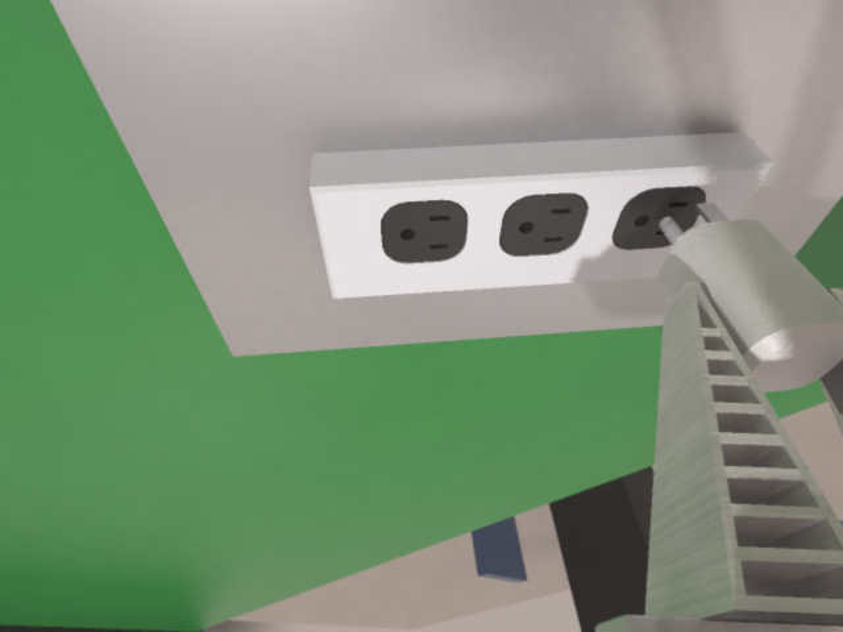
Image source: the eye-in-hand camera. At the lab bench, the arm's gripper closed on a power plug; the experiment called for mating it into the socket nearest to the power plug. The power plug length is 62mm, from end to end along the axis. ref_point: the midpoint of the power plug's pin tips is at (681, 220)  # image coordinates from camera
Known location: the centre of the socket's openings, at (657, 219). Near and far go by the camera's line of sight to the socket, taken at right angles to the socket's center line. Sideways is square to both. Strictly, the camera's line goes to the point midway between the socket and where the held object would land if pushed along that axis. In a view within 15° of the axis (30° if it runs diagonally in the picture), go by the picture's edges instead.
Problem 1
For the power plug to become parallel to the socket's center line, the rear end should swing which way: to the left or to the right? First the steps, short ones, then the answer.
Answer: Tip at (681, 220)
50 mm back along its center line: (767, 331)
If it were straight, that would be at (759, 334)
The difference has a component of 8.3 px to the right
At about 4.21 px/mm, that's 8.3 / 4.21 = 2.0 mm
Its rear end leans asin(2.0 / 50) = 2° that way, so its tip points to the left
Answer: Left

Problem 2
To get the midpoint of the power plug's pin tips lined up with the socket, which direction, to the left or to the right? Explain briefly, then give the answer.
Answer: Tip at (681, 220), socket at (657, 219)
Gap along the axis ≈ 6.6 mm
Pushed straight in, it lands at (673, 209)
Its miss has a component of 18.8 px to the right
Scale that way ≈ 3.18 px/mm
Offset = 18.8 / 3.18 = 5.9 mm
Answer: Left

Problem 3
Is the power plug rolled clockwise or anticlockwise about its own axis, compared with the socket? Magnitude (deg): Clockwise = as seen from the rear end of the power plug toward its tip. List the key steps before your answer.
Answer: Across its tip, its midline runs from (672, 237) to (690, 203)
Matched to the socket, that would run from (673, 237) to (689, 203)
So it's rolled about 2° clockwise
Answer: Clockwise, 2°
